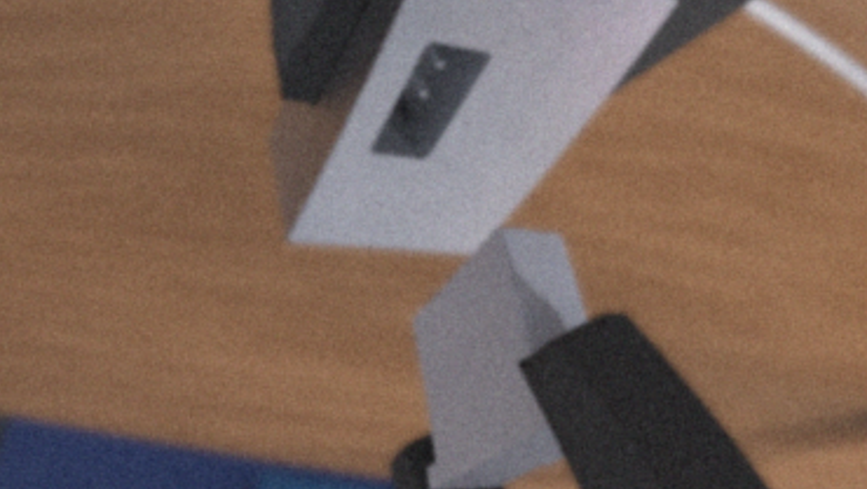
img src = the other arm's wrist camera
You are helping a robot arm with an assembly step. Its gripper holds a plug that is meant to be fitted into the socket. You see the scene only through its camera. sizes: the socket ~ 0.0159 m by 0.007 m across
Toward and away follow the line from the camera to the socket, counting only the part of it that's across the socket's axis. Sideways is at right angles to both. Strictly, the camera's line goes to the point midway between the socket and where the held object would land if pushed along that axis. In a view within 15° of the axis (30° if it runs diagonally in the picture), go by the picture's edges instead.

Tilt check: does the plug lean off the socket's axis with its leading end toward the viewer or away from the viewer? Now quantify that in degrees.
0.0°
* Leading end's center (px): (482, 279)
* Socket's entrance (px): (427, 105)
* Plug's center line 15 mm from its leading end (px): (520, 455)
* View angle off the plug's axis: 64.4°
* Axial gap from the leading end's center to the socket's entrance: 19 mm
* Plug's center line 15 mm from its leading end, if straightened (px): (520, 455)
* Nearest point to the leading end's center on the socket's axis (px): (482, 279)
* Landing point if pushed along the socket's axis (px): (427, 105)
